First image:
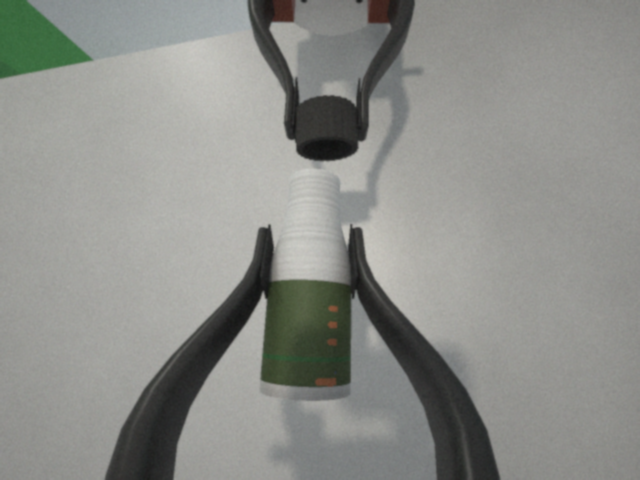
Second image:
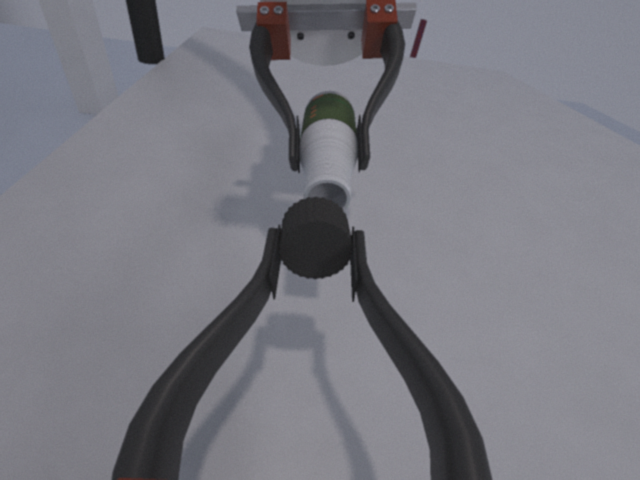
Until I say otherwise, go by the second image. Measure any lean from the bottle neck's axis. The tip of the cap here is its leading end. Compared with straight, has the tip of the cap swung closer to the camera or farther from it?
farther

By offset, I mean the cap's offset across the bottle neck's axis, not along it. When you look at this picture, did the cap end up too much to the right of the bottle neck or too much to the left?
left

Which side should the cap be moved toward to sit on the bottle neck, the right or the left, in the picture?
right

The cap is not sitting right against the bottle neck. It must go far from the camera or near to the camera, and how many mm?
Near to the camera, by 1.9 mm.

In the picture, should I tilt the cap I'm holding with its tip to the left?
No
